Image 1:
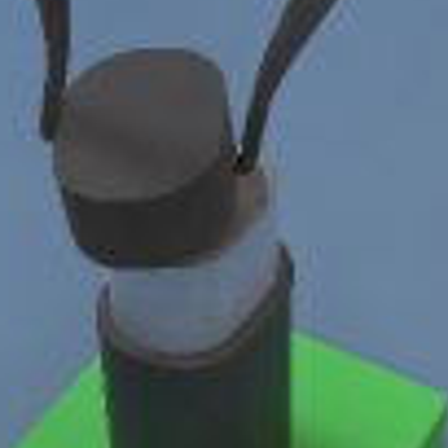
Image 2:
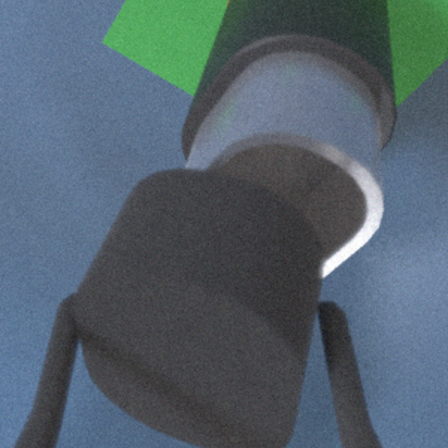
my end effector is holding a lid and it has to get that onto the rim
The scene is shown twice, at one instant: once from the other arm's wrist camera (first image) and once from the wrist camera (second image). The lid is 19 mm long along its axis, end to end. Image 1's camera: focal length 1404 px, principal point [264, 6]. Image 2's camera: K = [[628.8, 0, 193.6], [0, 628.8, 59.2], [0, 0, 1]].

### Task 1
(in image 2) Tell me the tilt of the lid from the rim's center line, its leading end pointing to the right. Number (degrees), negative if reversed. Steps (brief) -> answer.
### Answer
Leading end at [220, 265]
10 mm back along its center line: [202, 319]
If it were straight, that would be at [209, 319]
The difference has a component of 6.8 px to the left
At about 6.68 px/mm, that's 6.8 / 6.68 = 1.0 mm
Its tail end leans asin(1.0 / 10) = 6° that way, so its leading end points to the right
Answer: +6
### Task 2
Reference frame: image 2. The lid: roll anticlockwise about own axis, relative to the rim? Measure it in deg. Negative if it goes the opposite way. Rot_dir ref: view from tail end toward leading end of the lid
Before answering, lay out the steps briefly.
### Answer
Across its leading end, its midline runs from [129, 240] to [320, 293]
Matched to the rim, that would run from [137, 213] to [302, 317]
So it's rolled about 28° anticlockwise
Answer: +28
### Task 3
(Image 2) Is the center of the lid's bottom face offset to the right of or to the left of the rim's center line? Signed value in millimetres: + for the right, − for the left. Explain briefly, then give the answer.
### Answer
Leading end at [220, 265], rim at [268, 223]
Gap along the axis ≈ 6.8 mm
Pushed straight on, it lands at [227, 234]
Its miss has a component of 38.1 px to the left
Scale that way ≈ 5.97 px/mm
Offset = 38.1 / 5.97 = 6.4 mm
Answer: -6.4
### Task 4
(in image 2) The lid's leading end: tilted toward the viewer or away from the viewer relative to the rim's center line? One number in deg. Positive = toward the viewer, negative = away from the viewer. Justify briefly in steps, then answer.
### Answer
If it were straight, the lid would be seen about 51° from end-on
It's seen about 56° from end-on
Its tail end leans 56 - 51 = 5° away from the viewer, so its leading end points toward the viewer
Answer: +5
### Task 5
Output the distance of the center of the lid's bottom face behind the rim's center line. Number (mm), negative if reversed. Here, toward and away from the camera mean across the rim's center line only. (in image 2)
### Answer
+4.8
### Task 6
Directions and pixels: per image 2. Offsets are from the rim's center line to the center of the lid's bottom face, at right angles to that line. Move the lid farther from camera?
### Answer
No
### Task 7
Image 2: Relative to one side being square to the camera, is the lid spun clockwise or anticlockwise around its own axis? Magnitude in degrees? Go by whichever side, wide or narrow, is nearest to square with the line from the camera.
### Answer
10° anticlockwise
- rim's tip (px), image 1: [192, 201]
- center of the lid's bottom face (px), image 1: [156, 189]
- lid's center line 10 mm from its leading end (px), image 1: [147, 152]
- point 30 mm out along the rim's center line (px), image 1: [187, 82]
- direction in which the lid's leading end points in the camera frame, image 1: [0.11, 0.80, 0.59]
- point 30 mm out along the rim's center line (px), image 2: [241, 398]
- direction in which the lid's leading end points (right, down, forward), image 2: [0.31, -0.56, 0.76]
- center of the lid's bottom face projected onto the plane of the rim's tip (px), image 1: [157, 215]
